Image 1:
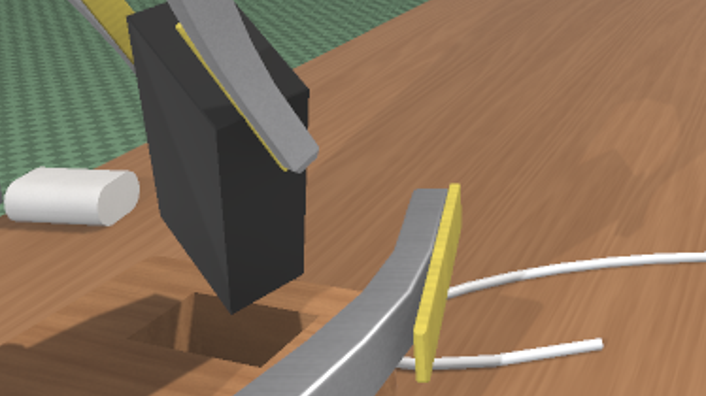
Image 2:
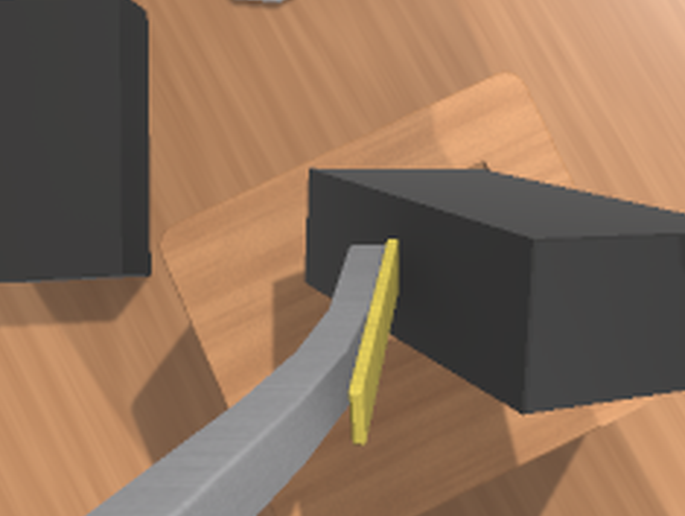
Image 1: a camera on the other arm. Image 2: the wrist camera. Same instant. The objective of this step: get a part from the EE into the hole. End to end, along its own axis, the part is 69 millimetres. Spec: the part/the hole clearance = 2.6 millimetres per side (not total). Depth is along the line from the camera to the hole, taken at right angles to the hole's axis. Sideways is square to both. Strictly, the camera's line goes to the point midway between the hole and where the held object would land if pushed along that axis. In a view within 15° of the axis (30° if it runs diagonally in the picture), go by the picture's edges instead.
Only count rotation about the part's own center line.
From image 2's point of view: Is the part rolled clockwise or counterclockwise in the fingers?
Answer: clockwise

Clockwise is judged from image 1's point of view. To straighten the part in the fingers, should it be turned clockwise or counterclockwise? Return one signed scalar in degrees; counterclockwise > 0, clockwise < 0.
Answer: 4
